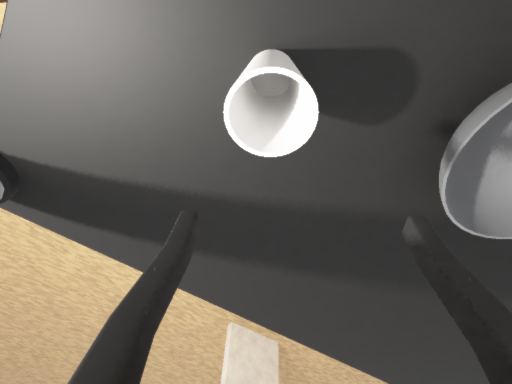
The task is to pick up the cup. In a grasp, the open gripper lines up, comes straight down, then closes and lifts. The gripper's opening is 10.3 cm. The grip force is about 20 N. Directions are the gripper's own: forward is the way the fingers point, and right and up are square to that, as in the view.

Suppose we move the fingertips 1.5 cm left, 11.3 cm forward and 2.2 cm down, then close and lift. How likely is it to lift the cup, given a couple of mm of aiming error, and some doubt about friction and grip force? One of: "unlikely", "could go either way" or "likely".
unlikely
